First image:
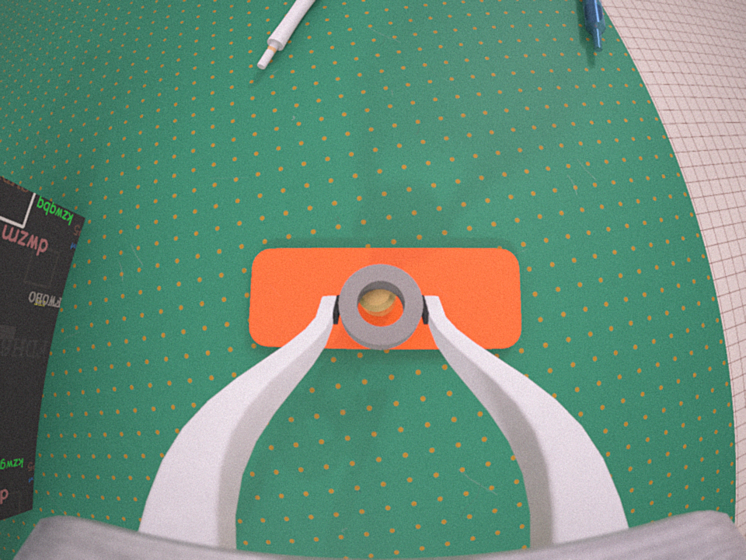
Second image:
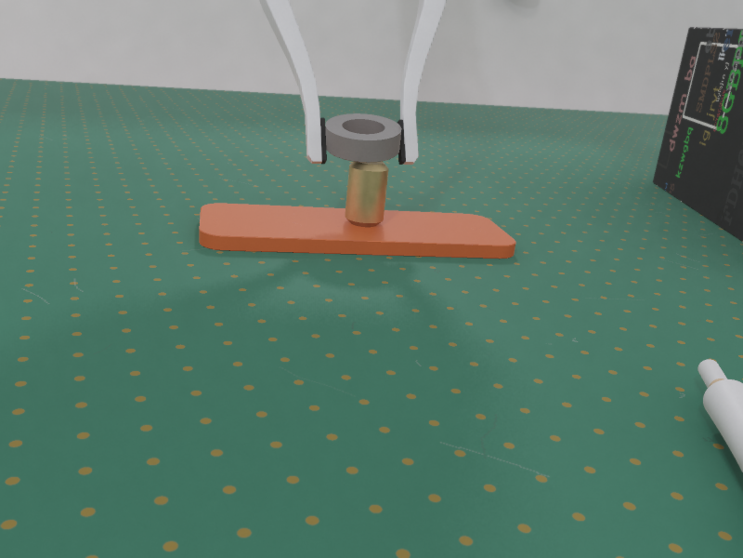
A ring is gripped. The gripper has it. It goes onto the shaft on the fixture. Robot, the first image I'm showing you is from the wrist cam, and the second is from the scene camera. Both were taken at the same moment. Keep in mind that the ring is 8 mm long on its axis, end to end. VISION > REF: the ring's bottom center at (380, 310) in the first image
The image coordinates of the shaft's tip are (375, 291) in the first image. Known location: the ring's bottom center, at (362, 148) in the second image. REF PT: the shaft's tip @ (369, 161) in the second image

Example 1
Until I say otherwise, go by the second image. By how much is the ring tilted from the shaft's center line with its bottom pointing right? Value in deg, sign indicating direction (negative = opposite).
1
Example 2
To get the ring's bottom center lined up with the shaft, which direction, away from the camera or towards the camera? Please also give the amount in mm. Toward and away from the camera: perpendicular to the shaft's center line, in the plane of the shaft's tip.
towards, 6.4 mm
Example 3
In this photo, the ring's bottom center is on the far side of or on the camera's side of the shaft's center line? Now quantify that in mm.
far side, 6.4 mm
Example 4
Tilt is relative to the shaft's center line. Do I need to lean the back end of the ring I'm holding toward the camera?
No.
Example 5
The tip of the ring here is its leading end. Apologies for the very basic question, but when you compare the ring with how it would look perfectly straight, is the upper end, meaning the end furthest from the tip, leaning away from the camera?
No
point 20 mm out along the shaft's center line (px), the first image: (372, 281)
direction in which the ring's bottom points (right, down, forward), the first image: [-0.01, 0.35, 0.94]
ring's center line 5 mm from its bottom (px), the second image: (363, 134)
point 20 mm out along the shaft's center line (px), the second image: (375, 102)
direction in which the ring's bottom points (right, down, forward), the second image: [-0.07, 0.85, 0.52]
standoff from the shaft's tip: 3.1 mm
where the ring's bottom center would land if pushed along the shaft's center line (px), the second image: (361, 157)
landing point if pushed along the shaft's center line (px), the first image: (380, 311)
